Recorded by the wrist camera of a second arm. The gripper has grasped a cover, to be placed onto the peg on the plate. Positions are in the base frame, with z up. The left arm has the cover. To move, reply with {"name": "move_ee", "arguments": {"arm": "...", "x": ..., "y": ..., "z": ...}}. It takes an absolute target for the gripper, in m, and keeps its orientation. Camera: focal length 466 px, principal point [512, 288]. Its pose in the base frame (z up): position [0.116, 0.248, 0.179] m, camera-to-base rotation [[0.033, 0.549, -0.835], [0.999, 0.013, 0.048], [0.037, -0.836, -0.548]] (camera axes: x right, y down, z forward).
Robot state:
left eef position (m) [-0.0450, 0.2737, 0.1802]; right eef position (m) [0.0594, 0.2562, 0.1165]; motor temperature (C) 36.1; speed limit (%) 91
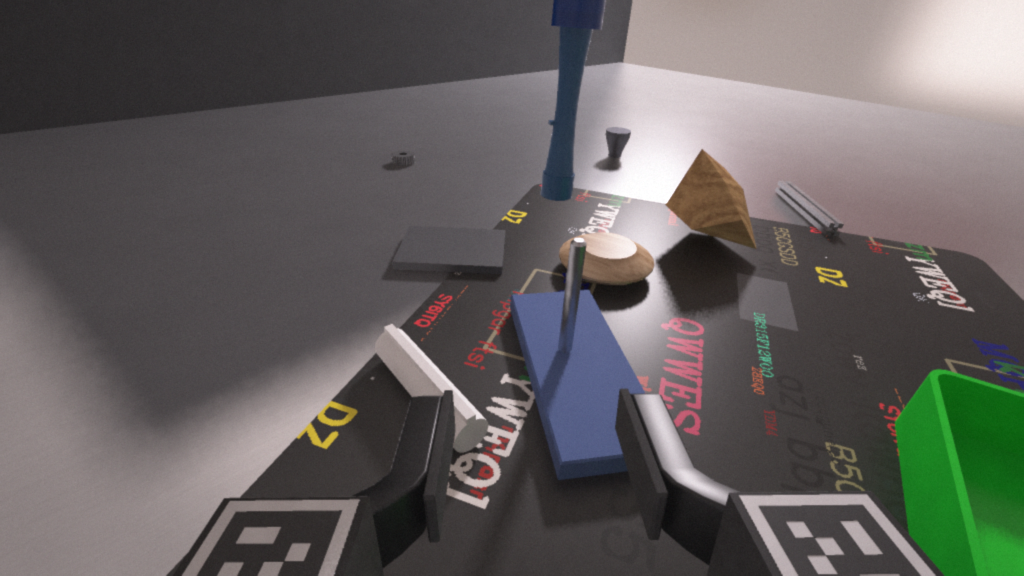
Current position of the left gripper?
[-0.0450, 0.2737, 0.1802]
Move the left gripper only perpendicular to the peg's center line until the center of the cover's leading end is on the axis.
{"name": "move_ee", "arguments": {"arm": "left", "x": -0.0453, "y": 0.2843, "z": 0.1802}}
